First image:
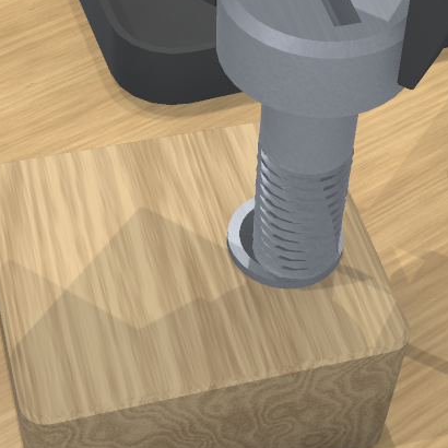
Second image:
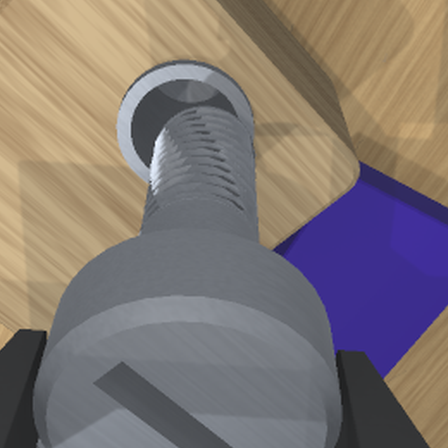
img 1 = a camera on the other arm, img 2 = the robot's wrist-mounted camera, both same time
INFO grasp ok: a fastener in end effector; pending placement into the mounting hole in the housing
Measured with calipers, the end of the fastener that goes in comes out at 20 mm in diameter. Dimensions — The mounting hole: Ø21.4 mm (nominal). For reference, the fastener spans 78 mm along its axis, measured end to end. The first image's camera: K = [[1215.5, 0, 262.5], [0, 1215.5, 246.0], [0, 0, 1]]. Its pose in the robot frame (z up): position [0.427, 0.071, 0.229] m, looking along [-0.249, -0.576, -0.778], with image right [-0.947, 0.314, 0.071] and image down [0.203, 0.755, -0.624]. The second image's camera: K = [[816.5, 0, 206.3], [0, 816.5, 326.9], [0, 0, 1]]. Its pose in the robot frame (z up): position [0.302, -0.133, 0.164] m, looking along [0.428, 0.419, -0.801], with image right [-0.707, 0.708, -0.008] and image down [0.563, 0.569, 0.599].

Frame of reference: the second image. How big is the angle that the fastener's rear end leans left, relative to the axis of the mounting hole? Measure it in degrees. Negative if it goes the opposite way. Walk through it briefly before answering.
Leading end at (204, 151)
50 mm back along its center line: (195, 300)
If it were straight, that would be at (201, 296)
The difference has a component of 6.5 px left
At about 6.77 px/mm, that's 6.5 / 6.77 = 1.0 mm
Its rear end leans asin(1.0 / 50) = 1° that way, so its leading end points right
Answer: 1
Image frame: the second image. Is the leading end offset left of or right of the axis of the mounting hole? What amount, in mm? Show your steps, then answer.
Leading end at (204, 151), mounting hole at (185, 132)
Gap along the axis ≈ 1.3 mm
Pushed straight in, it lands at (204, 148)
Its miss has a component of 20.2 px right
Scale that way ≈ 5.09 px/mm
Offset = 20.2 / 5.09 = 4.0 mm
Answer: right, 4.0 mm
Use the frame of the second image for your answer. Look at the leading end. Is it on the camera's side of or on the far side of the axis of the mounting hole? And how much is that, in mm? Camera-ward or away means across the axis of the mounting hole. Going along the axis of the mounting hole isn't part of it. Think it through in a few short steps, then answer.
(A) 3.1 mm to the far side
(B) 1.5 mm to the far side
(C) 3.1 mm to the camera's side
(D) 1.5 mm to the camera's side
The second image: leading end at (204, 151), mounting hole at (185, 132)
The first image: leading end at (294, 248), mounting hole at (285, 235)
Let g be the gap along the axis, d the offset away from the second image's camera, and s the offset to the right in the second image
s ≈ 4.0 mm
In the second image it looks 3.3 mm out along the axis: 0.4 g + 0.92 d - 0.03 s = 3.3
In the first image it looks -2.6 mm out along the axis: 0.64 g - 0.71 d - 0.3 s = -2.6
Solving: g = 1.3 mm, d = 3.1 mm
Answer: A
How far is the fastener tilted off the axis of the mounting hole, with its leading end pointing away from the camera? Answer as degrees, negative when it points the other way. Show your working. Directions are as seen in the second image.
Leading end at (204, 151)
50 mm back along its center line: (195, 300)
If it were straight, that would be at (201, 296)
The difference has a component of 4.3 px away from the camera
At about 5.57 px/mm, that's 4.3 / 5.57 = 0.8 mm
Its rear end leans asin(0.8 / 50) = 1° that way, so its leading end points towards the camera
Answer: -1
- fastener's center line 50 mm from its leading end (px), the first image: (312, 89)
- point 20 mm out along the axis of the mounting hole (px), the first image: (293, 177)
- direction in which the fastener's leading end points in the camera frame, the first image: [-0.05, 0.62, 0.78]
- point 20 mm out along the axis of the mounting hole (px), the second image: (182, 179)
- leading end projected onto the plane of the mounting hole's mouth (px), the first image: (294, 251)
